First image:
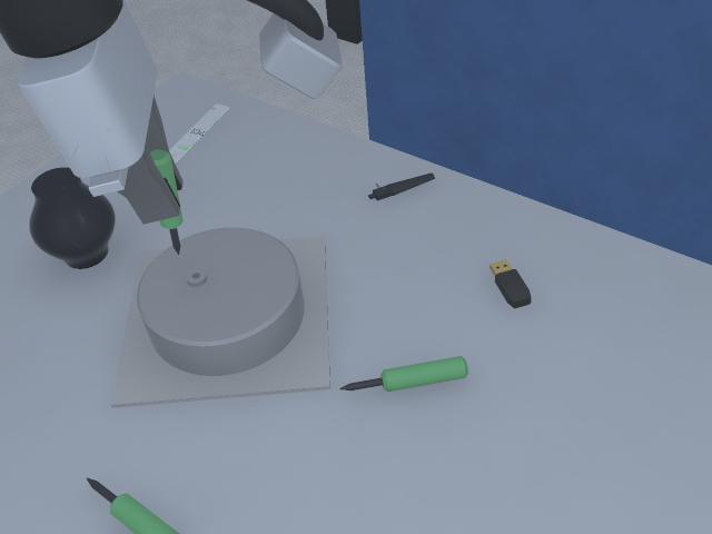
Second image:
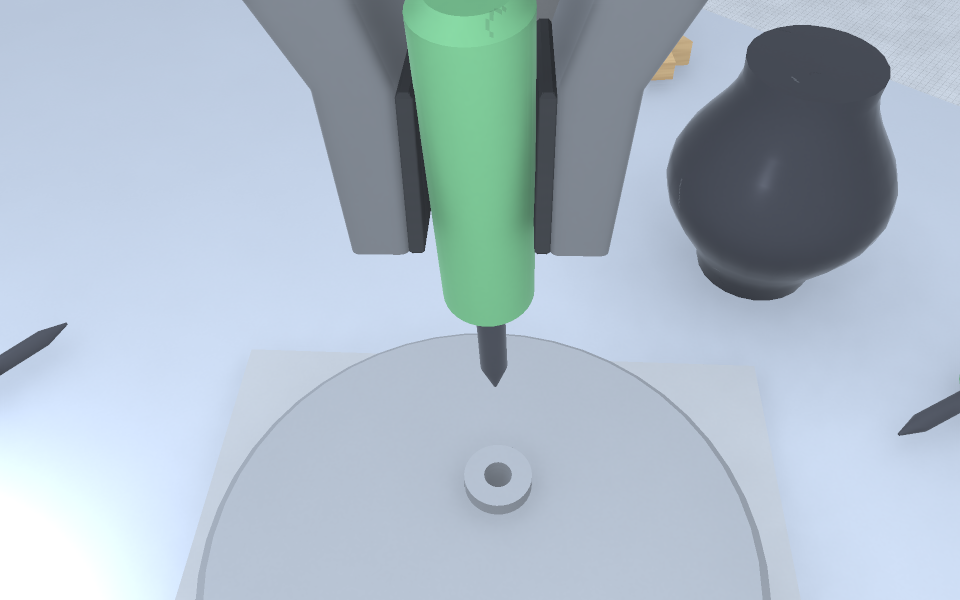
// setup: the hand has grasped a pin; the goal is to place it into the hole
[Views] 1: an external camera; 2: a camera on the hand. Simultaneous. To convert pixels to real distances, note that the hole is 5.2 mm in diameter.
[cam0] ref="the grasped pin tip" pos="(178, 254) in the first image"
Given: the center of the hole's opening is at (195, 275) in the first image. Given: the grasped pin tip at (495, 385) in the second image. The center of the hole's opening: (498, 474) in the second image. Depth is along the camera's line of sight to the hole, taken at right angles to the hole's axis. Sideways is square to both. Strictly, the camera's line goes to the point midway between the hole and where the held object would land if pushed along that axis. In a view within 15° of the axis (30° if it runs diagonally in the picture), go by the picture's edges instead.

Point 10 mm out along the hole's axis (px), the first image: (192, 264)
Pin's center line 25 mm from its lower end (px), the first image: (172, 224)
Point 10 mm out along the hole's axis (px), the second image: (497, 447)
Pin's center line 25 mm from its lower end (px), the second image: (489, 300)
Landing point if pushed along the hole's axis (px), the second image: (496, 445)
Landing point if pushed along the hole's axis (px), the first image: (185, 277)

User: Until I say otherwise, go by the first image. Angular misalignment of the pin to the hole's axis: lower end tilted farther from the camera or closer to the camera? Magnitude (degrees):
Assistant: 2° farther

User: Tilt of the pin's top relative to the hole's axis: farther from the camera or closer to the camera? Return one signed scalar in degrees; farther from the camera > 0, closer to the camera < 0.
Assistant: -2

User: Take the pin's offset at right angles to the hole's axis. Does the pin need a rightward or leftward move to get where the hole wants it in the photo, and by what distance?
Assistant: Rightward, 6.2 mm

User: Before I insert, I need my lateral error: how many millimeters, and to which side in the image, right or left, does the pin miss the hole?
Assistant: 6.2 mm, left

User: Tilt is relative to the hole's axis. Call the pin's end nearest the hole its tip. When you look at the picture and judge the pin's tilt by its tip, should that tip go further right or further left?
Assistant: The tip should go further right.
